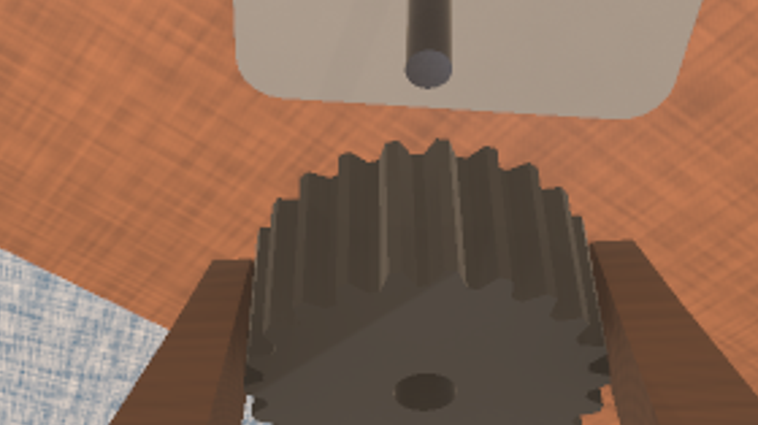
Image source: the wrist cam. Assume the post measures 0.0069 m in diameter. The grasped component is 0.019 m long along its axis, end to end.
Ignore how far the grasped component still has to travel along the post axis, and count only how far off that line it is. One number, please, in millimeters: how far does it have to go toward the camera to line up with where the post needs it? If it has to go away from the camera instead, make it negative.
-1 mm
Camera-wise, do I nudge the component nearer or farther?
farther
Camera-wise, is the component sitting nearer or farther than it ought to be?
nearer
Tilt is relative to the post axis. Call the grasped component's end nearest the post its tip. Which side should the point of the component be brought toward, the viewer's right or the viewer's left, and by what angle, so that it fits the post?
The viewer's right, 3°
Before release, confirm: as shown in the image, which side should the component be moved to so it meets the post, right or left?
Right
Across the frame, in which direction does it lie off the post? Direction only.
left
